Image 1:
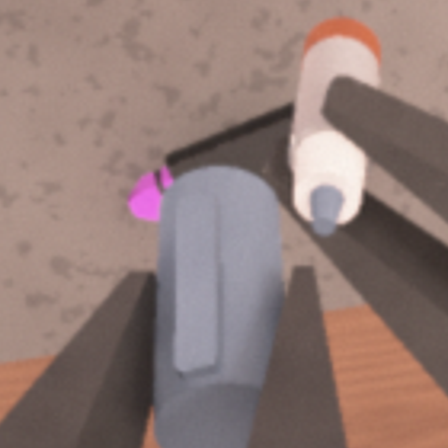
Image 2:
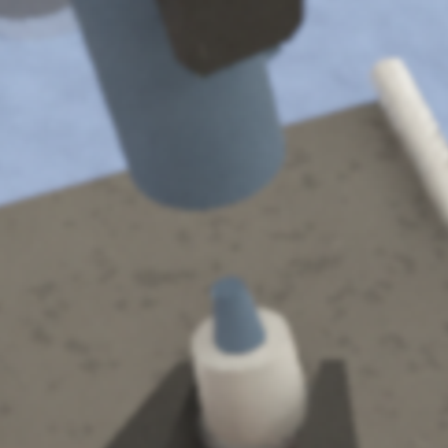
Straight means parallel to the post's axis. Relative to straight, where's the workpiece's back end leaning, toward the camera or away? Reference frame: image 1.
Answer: It's leaning away from the camera.
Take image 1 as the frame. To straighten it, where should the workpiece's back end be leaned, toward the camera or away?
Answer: It should be leaned toward the camera.
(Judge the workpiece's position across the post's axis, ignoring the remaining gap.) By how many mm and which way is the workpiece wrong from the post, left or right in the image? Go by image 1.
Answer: 13.6 mm left
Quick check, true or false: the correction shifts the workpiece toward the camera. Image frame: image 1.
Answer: False
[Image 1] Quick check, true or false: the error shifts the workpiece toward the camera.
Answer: True
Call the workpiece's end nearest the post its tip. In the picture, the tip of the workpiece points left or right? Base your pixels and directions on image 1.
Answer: left
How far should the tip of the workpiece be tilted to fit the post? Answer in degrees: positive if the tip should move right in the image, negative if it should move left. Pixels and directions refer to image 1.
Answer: +8°
